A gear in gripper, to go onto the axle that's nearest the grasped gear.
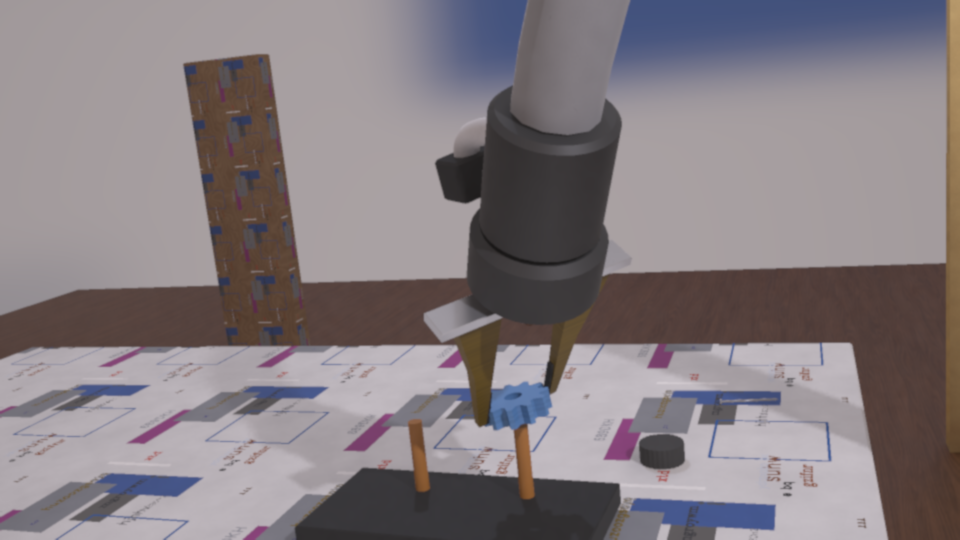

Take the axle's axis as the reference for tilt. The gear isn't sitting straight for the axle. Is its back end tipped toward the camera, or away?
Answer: Toward

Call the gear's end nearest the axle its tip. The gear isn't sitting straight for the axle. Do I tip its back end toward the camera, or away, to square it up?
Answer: Away

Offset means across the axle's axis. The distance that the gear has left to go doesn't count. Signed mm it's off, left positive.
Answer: 1.0 mm

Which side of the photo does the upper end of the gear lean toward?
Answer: The left.

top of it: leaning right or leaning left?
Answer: left

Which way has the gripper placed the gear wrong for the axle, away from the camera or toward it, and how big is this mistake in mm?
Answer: Toward the camera, 3.6 mm.
